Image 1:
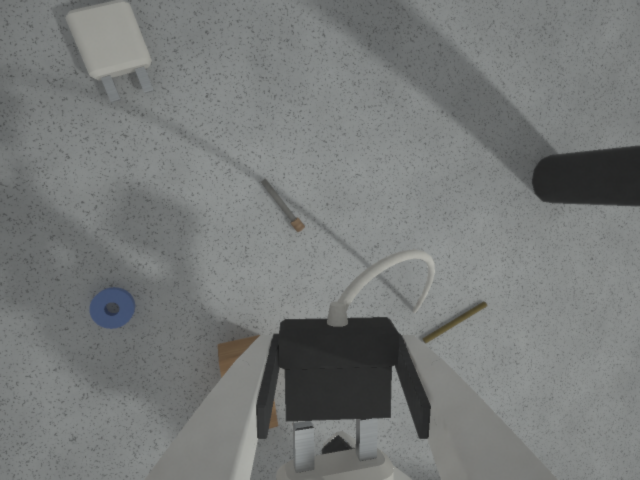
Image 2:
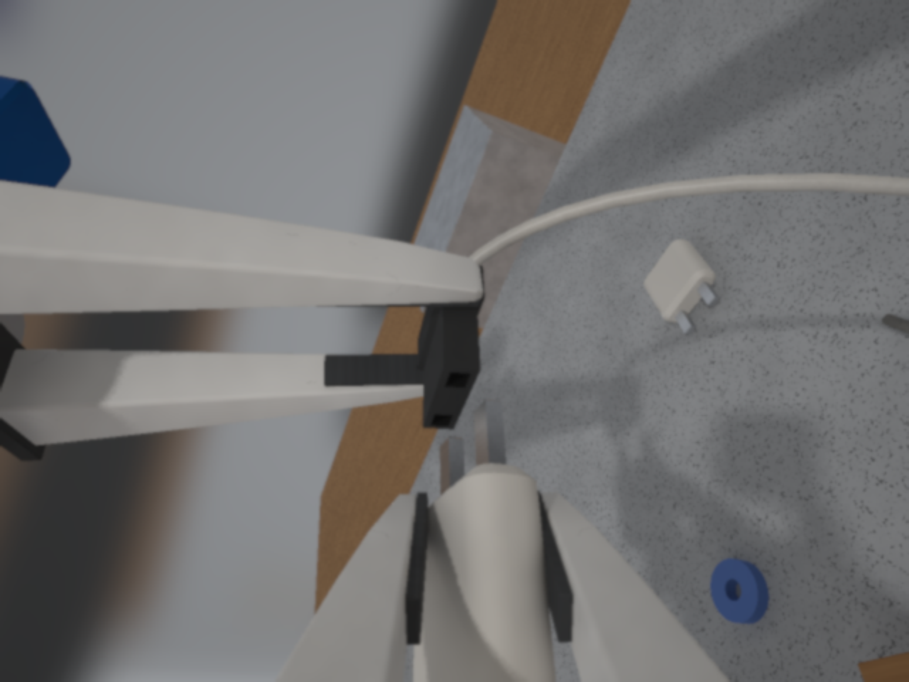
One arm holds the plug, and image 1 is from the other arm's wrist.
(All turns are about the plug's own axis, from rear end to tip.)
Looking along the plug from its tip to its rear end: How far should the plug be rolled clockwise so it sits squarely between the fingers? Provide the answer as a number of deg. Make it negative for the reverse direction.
21.9

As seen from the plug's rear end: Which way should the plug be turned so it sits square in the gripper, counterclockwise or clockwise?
Counterclockwise

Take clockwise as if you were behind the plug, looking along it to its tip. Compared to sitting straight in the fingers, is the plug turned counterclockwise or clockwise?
Clockwise
